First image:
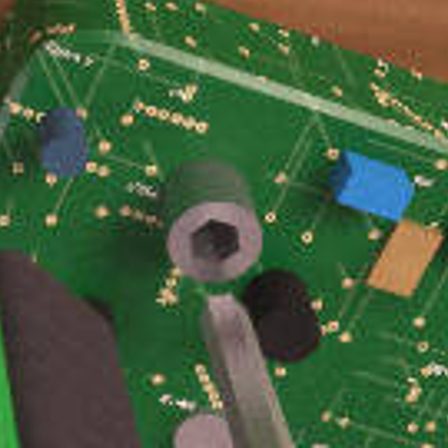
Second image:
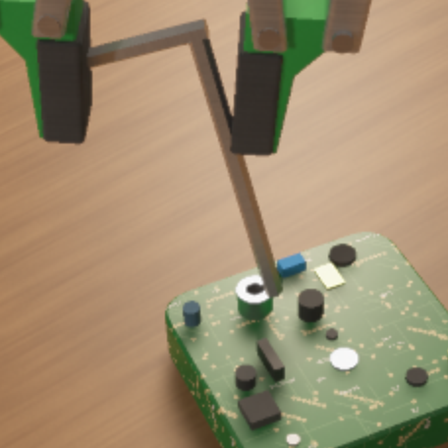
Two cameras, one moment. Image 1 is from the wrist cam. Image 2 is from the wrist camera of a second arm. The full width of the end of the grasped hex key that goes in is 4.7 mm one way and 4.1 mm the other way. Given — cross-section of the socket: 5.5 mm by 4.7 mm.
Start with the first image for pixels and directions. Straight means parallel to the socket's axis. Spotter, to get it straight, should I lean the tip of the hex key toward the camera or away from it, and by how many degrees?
Toward the camera, 16°
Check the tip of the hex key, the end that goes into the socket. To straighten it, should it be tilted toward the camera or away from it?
Toward the camera
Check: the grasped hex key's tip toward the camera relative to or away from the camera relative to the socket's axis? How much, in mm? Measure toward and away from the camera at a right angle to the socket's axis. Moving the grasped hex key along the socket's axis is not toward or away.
Away, 6 mm
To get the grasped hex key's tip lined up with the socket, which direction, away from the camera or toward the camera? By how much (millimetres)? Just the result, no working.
Toward, 6 mm
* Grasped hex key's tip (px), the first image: [222, 315]
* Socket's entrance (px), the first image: [215, 242]
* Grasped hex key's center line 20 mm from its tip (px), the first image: [258, 431]
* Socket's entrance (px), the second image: [254, 289]
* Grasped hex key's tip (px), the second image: [274, 293]
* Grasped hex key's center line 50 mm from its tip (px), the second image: [222, 119]
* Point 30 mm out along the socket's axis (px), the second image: [252, 198]
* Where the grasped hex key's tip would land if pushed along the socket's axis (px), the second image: [274, 299]
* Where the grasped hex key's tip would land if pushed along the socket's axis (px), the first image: [218, 297]
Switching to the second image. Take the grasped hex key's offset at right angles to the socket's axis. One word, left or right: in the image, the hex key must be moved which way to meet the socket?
left
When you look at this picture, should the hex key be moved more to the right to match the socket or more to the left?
left
